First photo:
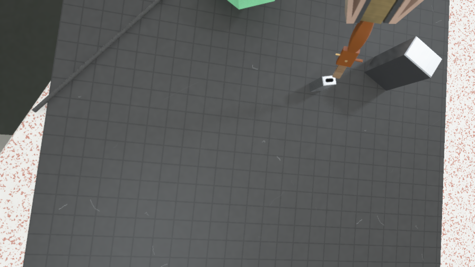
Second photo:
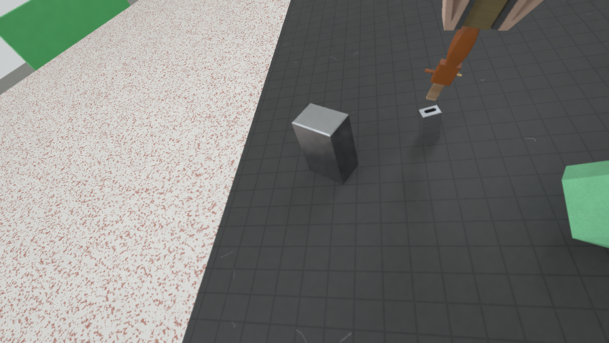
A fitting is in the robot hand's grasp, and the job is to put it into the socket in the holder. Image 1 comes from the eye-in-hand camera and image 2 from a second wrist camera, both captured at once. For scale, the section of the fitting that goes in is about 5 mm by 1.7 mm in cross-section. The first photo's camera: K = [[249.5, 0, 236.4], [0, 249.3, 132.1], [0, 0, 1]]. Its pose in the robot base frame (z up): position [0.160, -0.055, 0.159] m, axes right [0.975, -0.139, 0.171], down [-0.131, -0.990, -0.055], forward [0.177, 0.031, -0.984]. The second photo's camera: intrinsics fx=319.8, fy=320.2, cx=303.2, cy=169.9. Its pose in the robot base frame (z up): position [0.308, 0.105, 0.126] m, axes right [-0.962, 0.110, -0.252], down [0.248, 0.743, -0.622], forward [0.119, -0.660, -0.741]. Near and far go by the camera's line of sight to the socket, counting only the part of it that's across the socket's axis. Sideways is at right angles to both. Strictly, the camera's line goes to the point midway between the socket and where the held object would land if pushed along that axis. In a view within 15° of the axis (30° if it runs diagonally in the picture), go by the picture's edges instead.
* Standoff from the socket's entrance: 7.9 mm
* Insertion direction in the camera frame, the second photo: [0.25, 0.62, 0.74]
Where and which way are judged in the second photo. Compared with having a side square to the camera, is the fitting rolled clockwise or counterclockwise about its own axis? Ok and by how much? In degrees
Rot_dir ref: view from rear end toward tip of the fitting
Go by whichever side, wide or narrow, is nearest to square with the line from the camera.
Hard to tell from this view: somewhere between 10° counterclockwise and 46° counterclockwise. A closer look or another angle would help.
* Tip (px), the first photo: [336, 77]
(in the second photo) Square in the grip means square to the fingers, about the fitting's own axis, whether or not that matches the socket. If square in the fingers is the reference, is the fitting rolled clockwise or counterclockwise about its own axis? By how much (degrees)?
Can't tell exactly from this view: probably between 18° clockwise and 15° counterclockwise. A closer look or another angle would help.
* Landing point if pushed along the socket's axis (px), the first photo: [329, 80]
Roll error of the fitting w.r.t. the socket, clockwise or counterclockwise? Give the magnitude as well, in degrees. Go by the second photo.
Can't tell exactly from this view: probably between 53° clockwise and 19° clockwise. A closer look or another angle would help.
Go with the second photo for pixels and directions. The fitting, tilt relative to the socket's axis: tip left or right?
Left
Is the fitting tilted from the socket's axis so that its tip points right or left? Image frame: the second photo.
Left
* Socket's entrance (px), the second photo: [430, 110]
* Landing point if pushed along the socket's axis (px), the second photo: [430, 110]
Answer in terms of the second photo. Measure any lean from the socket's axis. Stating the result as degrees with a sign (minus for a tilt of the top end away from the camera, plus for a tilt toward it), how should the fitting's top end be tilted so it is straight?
-15°
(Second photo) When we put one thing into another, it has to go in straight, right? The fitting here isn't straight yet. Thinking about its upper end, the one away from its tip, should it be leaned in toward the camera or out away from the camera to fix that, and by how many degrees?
Out away from the camera, 15 degrees.
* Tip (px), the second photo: [430, 98]
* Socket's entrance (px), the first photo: [329, 80]
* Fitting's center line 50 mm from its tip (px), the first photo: [371, 15]
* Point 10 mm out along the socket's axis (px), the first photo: [337, 76]
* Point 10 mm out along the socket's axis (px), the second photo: [431, 95]
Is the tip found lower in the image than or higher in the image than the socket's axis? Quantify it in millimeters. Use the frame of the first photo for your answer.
0.0 mm
